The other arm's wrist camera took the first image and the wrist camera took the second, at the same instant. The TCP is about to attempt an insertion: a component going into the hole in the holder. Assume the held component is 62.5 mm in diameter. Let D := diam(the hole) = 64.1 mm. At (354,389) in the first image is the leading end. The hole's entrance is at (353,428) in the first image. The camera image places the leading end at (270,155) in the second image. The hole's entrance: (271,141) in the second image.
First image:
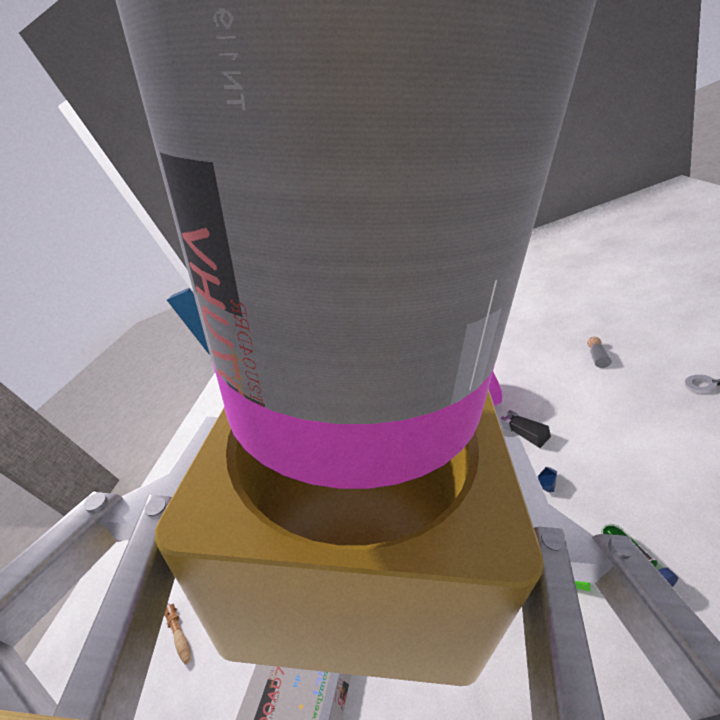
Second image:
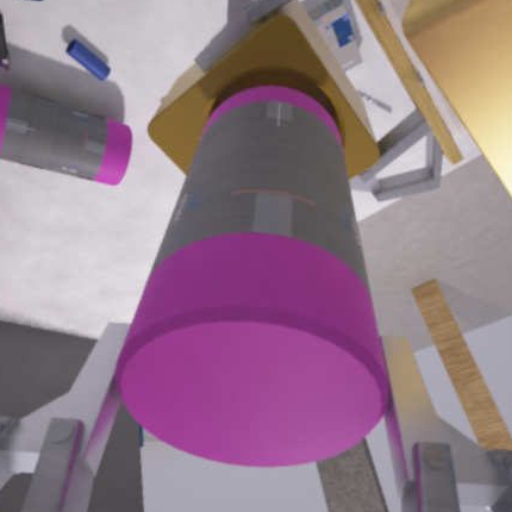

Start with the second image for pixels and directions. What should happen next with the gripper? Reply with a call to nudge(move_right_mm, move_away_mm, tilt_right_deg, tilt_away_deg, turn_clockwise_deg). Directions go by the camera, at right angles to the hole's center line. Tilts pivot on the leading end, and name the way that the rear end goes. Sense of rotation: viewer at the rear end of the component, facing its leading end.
nudge(0.2, 0.1, 0, 0, 0)
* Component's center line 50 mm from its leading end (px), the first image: (355,172)
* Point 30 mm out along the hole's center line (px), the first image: (353,336)
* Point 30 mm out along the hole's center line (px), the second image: (269,172)
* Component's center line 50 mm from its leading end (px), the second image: (264,219)
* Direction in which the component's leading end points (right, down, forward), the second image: [0.08, -0.63, 0.77]
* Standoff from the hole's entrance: 14 mm
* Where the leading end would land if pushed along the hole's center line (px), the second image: (271,141)
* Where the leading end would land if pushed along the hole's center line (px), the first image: (354,428)
